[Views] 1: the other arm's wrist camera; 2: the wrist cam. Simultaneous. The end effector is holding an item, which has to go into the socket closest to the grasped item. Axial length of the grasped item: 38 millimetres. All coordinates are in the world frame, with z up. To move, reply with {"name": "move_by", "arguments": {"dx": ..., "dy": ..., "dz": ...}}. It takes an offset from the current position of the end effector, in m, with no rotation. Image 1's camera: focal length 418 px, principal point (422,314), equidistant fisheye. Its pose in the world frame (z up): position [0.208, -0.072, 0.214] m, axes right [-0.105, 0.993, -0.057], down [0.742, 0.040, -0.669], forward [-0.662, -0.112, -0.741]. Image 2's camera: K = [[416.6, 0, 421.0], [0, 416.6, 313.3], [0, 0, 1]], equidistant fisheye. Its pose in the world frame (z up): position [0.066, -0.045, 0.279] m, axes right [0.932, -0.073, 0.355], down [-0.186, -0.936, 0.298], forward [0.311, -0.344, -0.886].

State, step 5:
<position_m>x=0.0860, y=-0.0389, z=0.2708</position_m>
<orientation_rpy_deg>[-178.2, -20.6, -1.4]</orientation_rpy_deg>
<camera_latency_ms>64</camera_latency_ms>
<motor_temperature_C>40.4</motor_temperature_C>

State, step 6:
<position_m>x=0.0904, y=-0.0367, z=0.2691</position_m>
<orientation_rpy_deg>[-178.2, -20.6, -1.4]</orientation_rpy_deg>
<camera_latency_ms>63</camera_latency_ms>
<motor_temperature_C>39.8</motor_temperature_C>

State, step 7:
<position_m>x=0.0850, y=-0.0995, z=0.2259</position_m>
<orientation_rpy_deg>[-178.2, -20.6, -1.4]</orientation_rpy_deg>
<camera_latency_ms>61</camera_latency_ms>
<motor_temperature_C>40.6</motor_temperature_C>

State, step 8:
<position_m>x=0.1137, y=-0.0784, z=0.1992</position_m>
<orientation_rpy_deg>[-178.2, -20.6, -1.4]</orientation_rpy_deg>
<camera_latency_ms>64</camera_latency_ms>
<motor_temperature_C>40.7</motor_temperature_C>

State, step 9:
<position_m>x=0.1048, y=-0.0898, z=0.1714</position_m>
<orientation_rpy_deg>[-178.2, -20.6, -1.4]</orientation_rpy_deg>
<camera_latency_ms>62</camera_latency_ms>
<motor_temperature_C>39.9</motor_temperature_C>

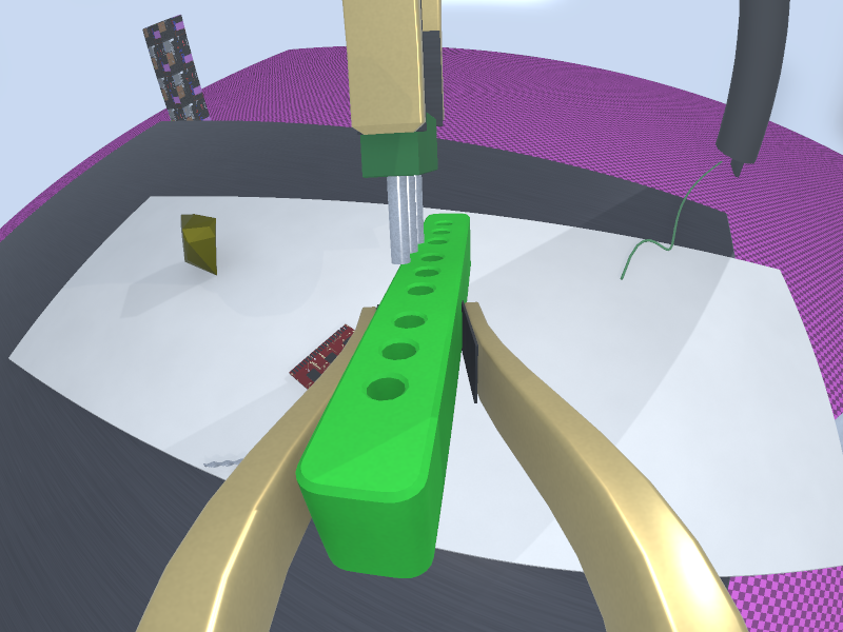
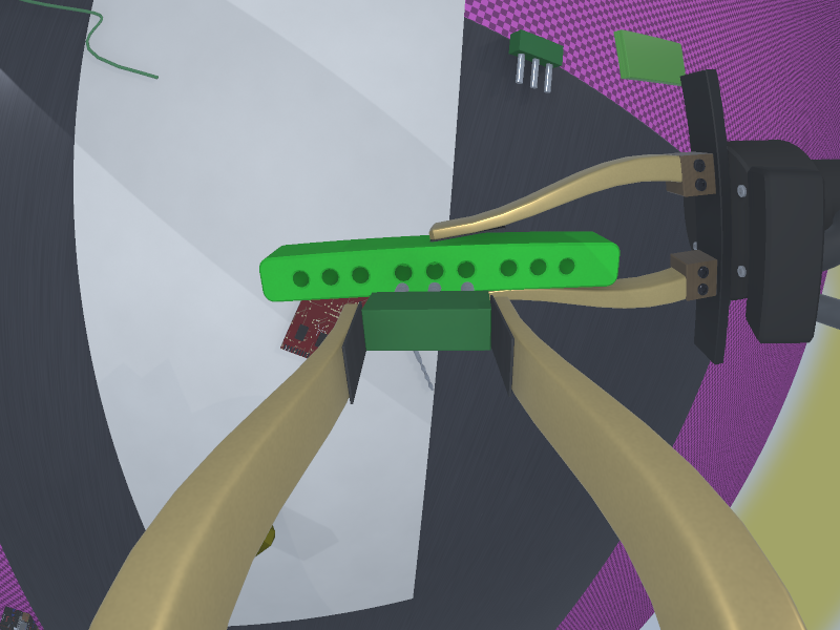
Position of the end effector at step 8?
x=0.1137, y=-0.0784, z=0.1992
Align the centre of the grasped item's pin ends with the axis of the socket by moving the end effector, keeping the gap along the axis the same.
{"name": "move_by", "arguments": {"dx": 0.0004, "dy": 0.0045, "dz": 0.0004}}
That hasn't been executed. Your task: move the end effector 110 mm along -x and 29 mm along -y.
{"name": "move_by", "arguments": {"dx": -0.1100, "dy": -0.0290, "dz": 0.0000}}
